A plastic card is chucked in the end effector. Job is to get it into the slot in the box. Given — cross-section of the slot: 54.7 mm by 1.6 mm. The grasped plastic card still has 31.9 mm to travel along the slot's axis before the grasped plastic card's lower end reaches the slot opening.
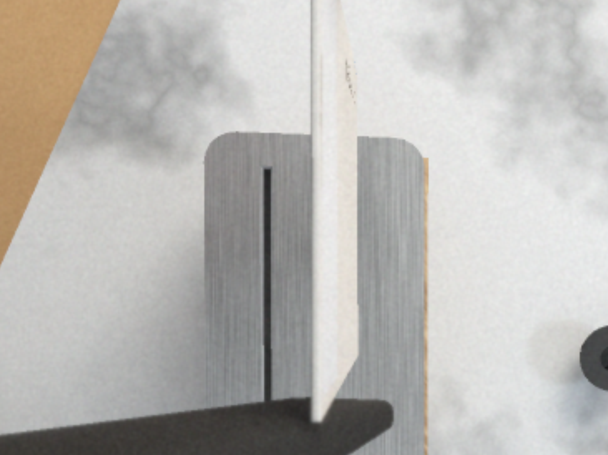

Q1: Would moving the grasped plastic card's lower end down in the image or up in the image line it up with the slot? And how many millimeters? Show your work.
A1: Tip at (355, 216), slot at (266, 291)
Gap along the axis ≈ 31.9 mm
Pushed straight in, it lands at (361, 225)
Its miss has a component of 66.5 px up in the image
Scale that way ≈ 4.47 px/mm
Offset = 66.5 / 4.47 = 14.9 mm
Final answer: 14.9 mm down

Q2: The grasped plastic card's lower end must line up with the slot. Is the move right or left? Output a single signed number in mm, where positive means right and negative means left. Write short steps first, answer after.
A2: Tip at (355, 216), slot at (266, 291)
Gap along the axis ≈ 31.9 mm
Pushed straight in, it lands at (361, 225)
Its miss has a component of 95.8 px right
Scale that way ≈ 4.65 px/mm
Offset = 95.8 / 4.65 = 20.6 mm
Final answer: -20.6

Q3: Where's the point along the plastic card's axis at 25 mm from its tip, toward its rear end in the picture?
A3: (347, 207)

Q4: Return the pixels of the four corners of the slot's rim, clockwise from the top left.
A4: (262, 171), (270, 171), (271, 410), (263, 410)

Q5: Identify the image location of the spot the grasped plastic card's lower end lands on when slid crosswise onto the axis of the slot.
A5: (243, 294)
